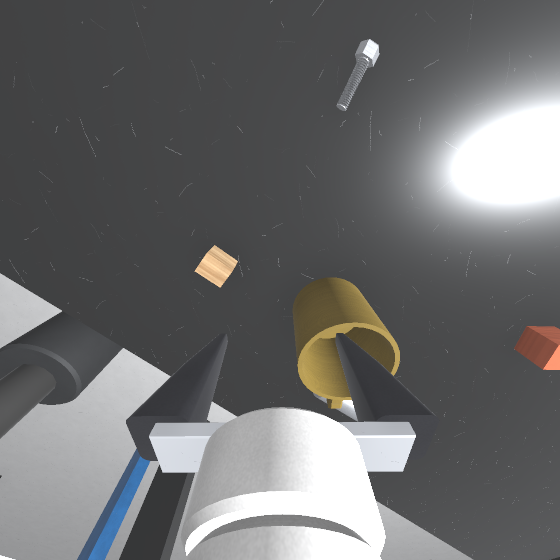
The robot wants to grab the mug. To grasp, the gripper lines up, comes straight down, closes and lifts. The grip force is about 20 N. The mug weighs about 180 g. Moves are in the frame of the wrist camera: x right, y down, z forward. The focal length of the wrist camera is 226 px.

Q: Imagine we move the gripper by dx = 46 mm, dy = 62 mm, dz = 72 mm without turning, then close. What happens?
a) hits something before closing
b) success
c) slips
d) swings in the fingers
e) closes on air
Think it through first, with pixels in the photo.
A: Open fingertips: (290, 381) and (363, 380)
Their height above the table: 37 mm
Way in: clear.
The fingers overlap it by 27 mm from their tips.
Width at the pads: 11 mm
Once gripped, the pads press on it head-on.
Weight: about 180 g
Center of mass: (334, 334), 52 mm horizontally from the middle of where it's gripped
The pads can hold that.
Answer: b

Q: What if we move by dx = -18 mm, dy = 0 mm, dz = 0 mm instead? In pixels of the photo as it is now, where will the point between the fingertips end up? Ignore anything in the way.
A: (255, 337)

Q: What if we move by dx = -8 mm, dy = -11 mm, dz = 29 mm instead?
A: (271, 313)

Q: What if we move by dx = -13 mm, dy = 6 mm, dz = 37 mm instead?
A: (265, 333)
